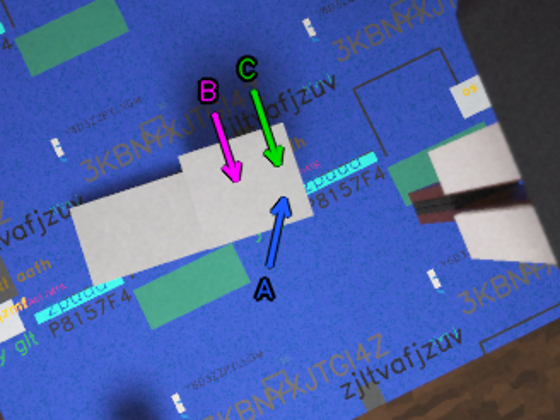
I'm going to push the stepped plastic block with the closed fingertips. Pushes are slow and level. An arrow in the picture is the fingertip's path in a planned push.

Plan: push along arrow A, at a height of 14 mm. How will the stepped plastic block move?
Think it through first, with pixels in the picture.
The push goes from (269, 265) to (283, 200).
In the picture, it goes mostly up.
The center of mass is at (224, 198).
The push's line passes right of the center of mass.
Pushing up, right of the center of mass, turns it counterclockwise.
Answer: It slides, and turns counterclockwise by about 25° (seen from above).
